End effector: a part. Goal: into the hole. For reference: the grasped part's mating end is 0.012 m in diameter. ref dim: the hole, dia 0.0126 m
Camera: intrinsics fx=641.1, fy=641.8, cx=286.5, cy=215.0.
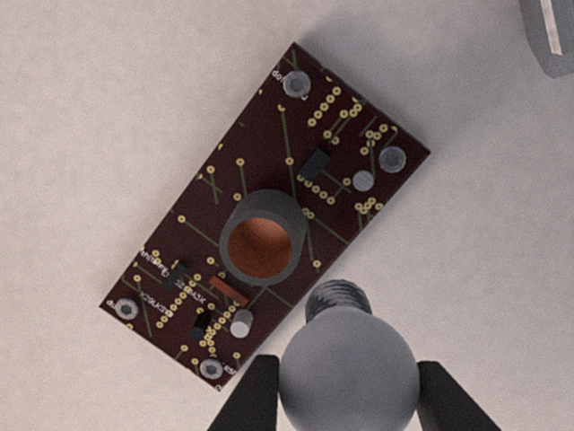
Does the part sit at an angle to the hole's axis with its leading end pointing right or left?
Left
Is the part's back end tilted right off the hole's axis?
Yes
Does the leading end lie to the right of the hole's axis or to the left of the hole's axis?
Right
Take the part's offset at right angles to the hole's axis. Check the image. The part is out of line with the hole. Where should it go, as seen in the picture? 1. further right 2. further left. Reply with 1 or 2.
2
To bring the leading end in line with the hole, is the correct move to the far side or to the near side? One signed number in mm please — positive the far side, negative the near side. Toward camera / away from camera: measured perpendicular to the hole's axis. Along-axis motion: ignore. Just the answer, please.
-3.9
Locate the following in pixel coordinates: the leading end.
[337, 308]
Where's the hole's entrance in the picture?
[259, 248]
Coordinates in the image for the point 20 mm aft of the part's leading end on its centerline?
[345, 364]
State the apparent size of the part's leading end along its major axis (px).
64
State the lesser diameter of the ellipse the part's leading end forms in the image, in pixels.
58
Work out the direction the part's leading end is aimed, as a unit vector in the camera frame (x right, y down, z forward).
[0.02, -0.28, 0.96]
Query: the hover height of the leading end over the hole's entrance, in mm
9.0
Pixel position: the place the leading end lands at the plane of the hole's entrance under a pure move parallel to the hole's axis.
[339, 286]
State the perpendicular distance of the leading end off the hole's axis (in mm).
17.2
